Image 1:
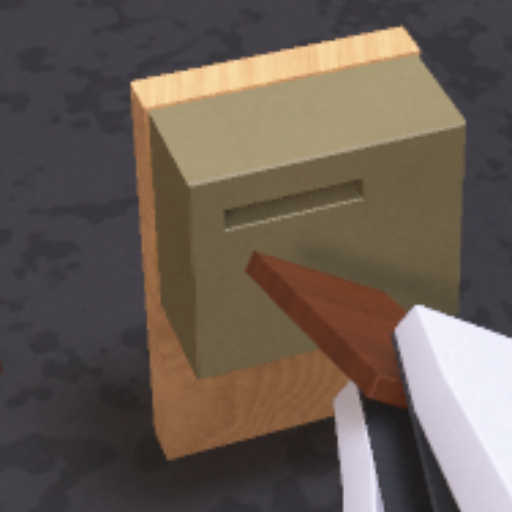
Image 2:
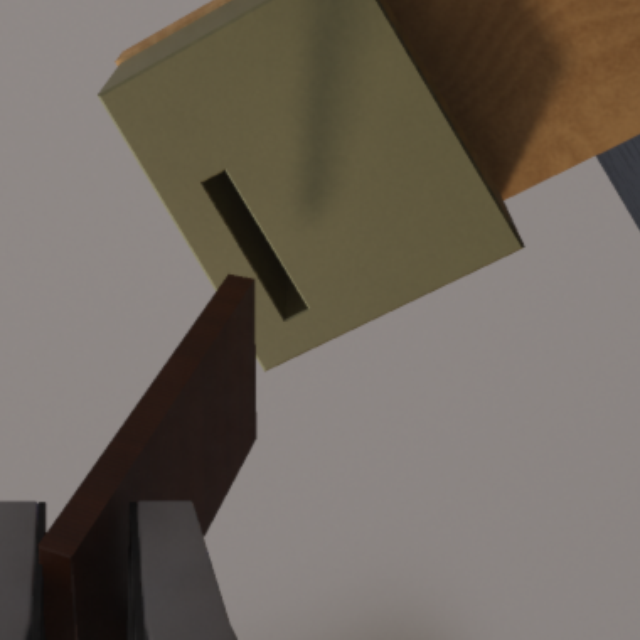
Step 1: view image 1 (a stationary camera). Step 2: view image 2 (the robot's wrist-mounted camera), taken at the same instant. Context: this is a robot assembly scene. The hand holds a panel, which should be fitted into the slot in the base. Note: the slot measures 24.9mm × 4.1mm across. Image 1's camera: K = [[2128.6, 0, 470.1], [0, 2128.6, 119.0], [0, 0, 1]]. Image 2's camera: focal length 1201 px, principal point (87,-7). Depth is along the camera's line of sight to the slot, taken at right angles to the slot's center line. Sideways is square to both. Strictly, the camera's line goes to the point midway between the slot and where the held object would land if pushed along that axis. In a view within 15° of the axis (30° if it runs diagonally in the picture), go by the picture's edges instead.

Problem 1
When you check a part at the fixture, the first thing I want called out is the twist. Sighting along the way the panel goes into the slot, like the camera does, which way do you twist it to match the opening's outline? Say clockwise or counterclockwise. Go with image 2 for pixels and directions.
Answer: counterclockwise
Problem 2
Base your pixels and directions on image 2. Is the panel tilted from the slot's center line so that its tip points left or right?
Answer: Right
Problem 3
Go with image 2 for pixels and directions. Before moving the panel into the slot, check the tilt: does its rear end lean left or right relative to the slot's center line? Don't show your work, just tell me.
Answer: Left
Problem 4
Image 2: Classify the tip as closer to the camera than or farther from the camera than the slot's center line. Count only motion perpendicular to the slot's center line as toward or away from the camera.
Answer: Farther
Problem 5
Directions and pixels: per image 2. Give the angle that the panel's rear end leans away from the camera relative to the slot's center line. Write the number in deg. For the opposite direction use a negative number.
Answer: 10
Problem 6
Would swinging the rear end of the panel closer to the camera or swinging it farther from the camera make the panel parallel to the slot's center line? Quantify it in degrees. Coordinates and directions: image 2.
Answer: Closer, 10°
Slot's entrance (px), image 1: (294,204)
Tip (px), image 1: (314,281)
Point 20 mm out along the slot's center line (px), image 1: (335,274)
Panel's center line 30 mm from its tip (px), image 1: (385,348)
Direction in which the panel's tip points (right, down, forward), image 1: [-0.41, -0.27, 0.87]
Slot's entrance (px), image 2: (255,245)
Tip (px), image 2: (243,356)
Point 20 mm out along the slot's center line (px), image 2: (248,299)
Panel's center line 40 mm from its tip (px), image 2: (119,561)
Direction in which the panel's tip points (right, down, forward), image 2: [0.44, -0.28, 0.85]
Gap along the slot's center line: 24.4 mm
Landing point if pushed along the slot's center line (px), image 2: (252,284)
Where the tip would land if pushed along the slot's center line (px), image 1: (265,195)
